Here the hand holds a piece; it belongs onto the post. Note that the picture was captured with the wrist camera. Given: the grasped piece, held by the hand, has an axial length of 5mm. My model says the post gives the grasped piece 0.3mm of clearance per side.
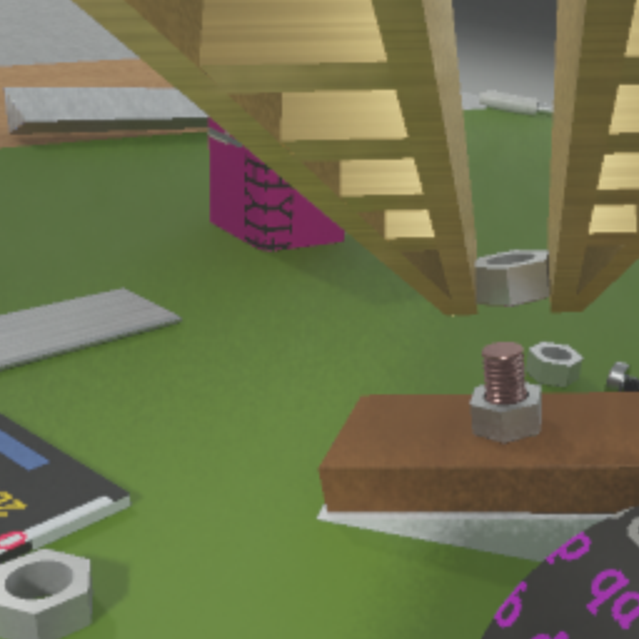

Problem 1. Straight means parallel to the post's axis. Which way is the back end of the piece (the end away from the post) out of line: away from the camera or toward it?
Away from the camera
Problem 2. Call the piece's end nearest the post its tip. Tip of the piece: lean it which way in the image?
Left
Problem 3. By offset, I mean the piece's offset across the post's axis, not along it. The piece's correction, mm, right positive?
-2.3 mm
